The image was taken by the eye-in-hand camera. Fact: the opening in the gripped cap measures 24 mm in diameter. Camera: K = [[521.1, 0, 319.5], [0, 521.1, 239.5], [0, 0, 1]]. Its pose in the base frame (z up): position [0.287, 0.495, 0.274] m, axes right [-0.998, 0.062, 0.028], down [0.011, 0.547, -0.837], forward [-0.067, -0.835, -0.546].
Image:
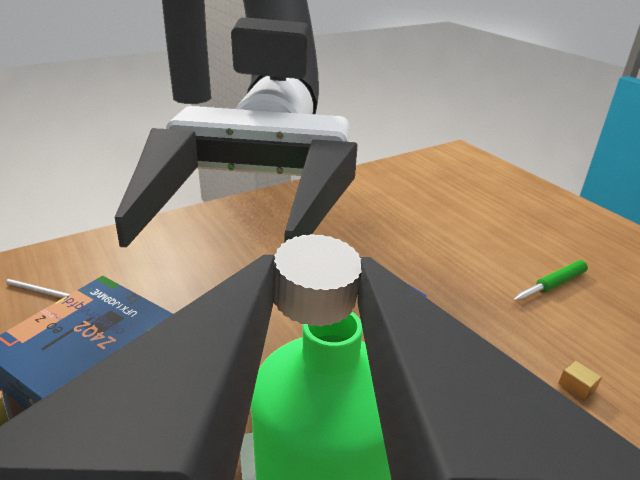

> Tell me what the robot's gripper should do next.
Swing the gripped cap's upper end 4° left and 3° farther from the camera, pivoting on its lower end. Shift the gripped cap 7 mm right and 12 mm farther from the camera. Then push it straight on.
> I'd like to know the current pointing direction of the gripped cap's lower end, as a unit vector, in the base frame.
[0.07, -0.06, -1.00]
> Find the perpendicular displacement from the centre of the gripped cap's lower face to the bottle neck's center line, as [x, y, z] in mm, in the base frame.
[-8.2, -10.8, 0.0]
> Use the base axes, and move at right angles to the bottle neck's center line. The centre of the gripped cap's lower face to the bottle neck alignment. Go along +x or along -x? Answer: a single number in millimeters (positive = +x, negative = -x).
-8
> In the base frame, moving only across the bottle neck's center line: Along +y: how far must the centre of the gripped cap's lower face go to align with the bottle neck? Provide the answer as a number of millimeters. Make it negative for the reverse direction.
-11
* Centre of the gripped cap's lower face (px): (314, 295)
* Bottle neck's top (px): (332, 324)
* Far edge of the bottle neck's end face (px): (333, 306)
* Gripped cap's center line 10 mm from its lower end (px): (317, 273)
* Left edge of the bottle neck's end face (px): (303, 323)
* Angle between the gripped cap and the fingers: 67°
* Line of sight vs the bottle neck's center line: 48°
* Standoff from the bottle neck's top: 23 mm
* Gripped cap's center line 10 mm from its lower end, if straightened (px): (314, 272)
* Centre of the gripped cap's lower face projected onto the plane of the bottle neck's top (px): (312, 345)
